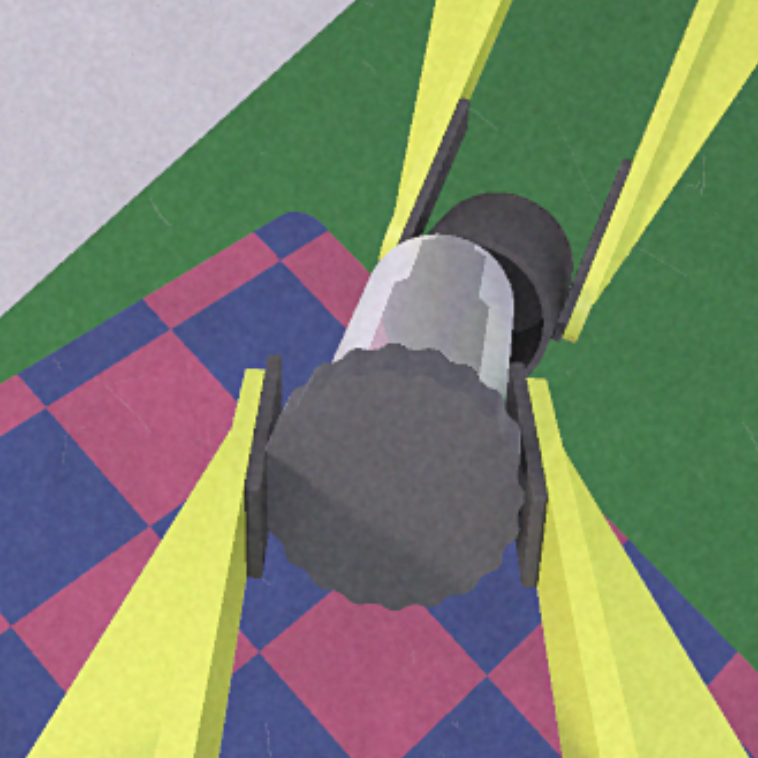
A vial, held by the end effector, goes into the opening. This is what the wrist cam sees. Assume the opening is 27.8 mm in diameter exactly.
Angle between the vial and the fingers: 10°

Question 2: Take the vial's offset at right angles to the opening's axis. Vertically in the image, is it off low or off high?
High

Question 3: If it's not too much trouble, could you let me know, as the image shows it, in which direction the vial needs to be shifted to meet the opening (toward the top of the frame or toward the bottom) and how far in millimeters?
Toward the bottom of the frame, 2.8 mm
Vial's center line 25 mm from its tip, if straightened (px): (407, 350)
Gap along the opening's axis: 1.6 mm
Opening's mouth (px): (465, 319)

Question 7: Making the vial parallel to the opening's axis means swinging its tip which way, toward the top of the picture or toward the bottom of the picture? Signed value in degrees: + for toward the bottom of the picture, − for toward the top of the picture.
1
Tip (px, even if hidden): (439, 305)

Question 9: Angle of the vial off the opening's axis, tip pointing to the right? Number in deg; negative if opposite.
-7

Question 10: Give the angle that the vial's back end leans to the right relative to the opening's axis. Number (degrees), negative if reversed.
7
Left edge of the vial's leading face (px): (372, 302)
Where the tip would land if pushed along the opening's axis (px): (440, 302)
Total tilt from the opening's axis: 7°
